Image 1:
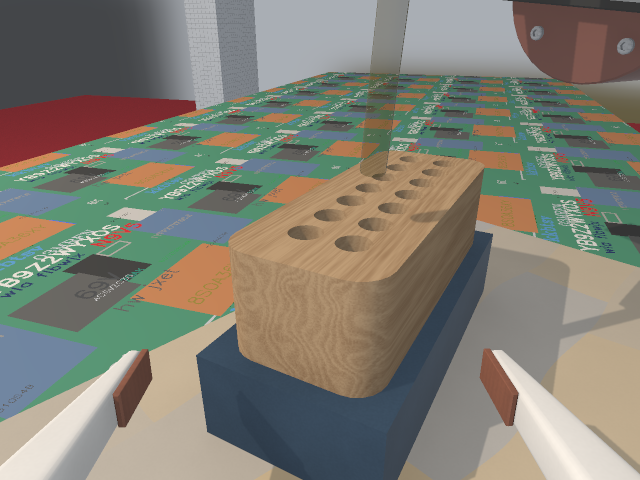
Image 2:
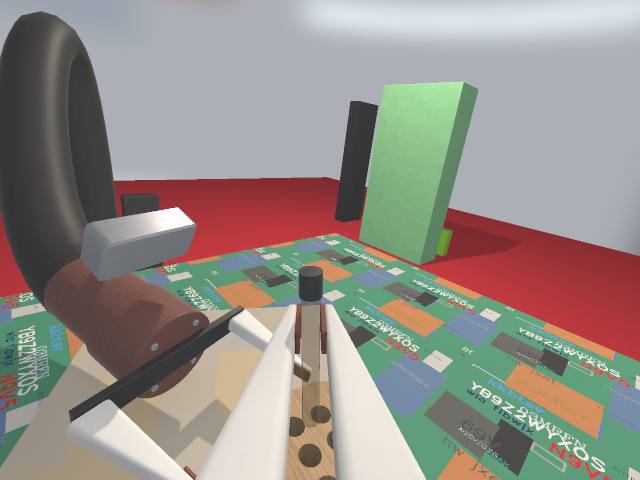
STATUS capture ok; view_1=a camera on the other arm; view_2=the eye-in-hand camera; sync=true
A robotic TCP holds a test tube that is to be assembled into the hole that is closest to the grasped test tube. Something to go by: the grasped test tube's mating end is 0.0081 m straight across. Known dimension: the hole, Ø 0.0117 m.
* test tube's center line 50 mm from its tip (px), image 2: (310, 334)
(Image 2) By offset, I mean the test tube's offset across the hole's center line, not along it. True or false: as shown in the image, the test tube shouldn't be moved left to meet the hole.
True
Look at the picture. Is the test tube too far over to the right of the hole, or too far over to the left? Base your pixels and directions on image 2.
left
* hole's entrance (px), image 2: (309, 455)
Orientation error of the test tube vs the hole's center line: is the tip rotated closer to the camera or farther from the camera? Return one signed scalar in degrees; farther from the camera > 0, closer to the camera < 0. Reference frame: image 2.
+1
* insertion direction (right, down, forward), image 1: [0.00, 0.90, 0.43]
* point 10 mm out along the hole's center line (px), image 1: (377, 195)
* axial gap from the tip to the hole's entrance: 18 mm
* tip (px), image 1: (372, 173)
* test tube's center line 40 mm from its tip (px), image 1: (389, 30)
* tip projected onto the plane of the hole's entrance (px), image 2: (306, 447)
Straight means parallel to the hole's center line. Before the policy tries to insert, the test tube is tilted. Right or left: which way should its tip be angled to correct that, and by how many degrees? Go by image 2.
Left, 6 degrees
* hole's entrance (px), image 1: (375, 224)
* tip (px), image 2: (310, 420)
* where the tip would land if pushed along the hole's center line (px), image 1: (369, 228)
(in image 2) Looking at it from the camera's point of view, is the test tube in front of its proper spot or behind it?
behind
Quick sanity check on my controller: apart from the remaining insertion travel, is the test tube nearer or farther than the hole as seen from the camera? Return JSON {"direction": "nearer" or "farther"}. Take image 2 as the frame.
{"direction": "farther"}
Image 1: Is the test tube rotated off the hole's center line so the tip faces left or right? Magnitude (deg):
left, 4°
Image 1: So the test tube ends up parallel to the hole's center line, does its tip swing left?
no
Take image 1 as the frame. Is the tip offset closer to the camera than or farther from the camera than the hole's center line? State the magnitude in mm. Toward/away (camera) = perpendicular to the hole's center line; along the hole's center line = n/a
closer, 3 mm
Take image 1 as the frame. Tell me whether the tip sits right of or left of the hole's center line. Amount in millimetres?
left, 2 mm
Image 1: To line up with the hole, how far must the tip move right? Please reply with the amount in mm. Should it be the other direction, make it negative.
+2
